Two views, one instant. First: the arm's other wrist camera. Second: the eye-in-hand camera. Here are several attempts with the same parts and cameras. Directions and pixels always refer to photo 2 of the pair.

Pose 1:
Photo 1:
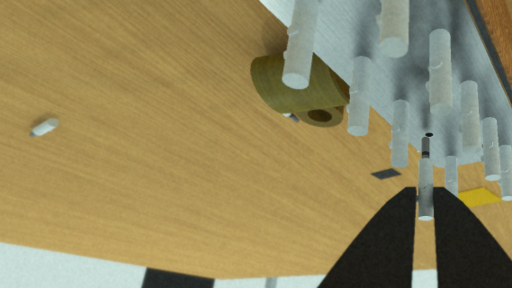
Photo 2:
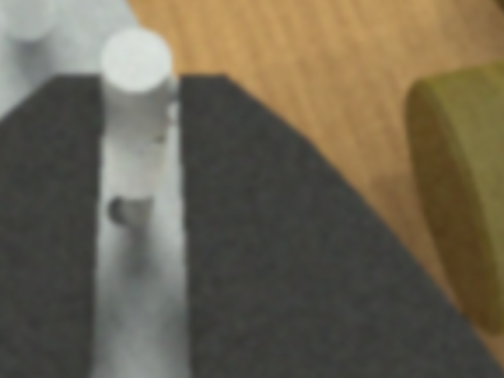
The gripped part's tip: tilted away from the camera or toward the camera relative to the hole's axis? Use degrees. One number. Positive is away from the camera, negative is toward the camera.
0
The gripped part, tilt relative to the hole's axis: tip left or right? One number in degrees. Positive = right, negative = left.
0
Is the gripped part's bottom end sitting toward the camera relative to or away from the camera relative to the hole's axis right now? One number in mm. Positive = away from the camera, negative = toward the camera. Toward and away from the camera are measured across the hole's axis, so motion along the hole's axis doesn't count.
-1
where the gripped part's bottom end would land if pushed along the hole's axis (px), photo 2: [137, 219]

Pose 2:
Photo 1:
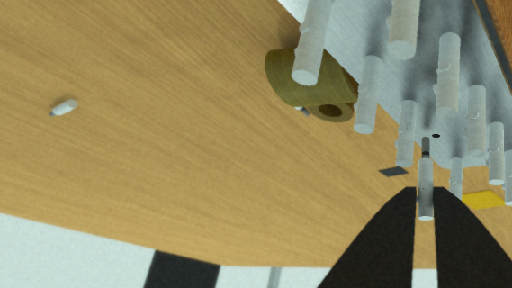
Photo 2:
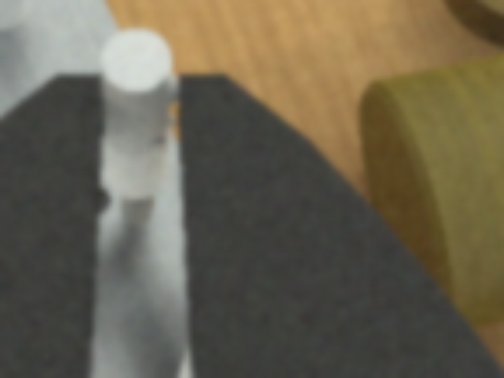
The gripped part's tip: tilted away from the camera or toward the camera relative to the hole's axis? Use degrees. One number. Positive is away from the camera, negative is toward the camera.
1
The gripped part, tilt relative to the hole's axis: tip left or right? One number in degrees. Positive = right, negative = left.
3
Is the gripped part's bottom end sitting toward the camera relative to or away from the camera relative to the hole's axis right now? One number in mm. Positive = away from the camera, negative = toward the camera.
-2
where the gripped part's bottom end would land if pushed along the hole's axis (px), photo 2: [135, 220]

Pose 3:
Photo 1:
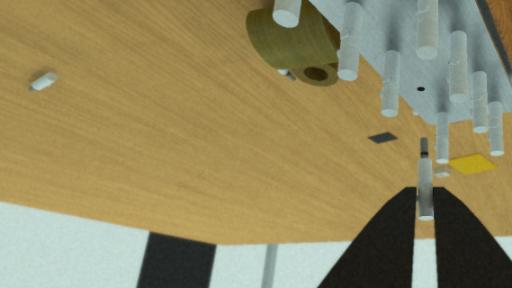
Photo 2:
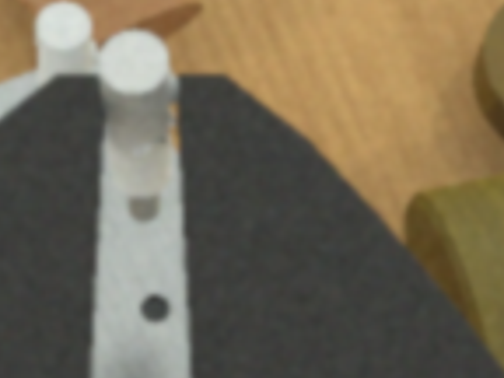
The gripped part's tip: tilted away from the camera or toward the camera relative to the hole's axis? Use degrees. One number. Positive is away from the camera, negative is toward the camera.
5
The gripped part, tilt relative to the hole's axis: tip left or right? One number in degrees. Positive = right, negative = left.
2
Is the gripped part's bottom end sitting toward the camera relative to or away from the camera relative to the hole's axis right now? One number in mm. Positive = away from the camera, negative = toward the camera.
2
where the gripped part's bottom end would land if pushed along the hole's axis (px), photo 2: [140, 292]

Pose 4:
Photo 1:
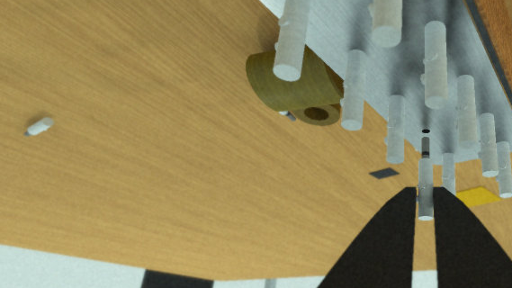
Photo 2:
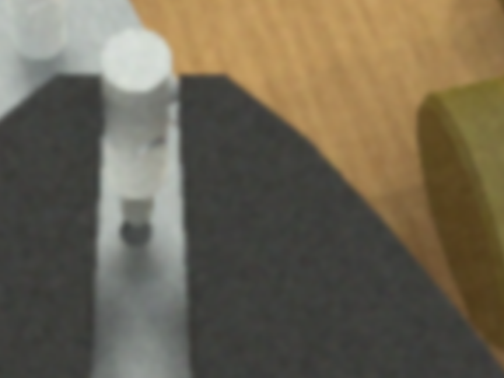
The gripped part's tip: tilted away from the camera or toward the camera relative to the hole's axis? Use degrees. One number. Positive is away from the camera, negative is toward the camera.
0
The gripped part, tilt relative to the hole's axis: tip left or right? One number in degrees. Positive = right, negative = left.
0
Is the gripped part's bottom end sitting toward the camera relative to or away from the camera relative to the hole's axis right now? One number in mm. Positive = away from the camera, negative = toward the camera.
1
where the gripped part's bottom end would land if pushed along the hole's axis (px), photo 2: [137, 220]

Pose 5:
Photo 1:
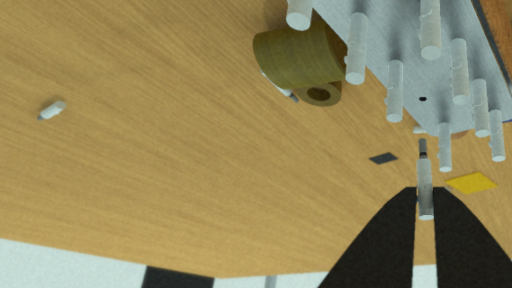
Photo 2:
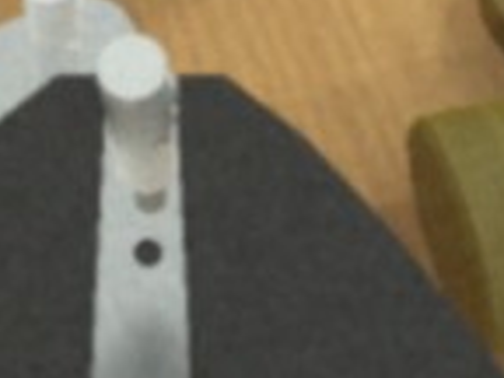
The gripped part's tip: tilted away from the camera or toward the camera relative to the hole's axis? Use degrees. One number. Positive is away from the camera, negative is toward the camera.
2
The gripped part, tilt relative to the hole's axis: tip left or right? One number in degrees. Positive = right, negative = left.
2
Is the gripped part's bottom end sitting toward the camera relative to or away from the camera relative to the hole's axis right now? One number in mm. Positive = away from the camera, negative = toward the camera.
-2
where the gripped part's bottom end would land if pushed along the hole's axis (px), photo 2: [151, 268]
